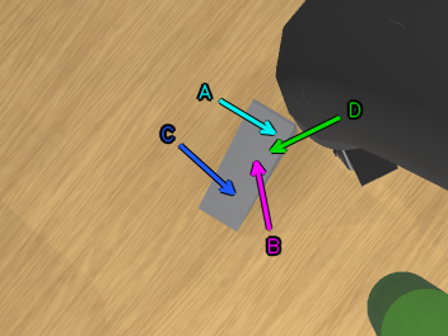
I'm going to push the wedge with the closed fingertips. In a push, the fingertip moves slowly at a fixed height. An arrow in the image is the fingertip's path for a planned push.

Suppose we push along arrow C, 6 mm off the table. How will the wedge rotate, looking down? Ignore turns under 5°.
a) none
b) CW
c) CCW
c
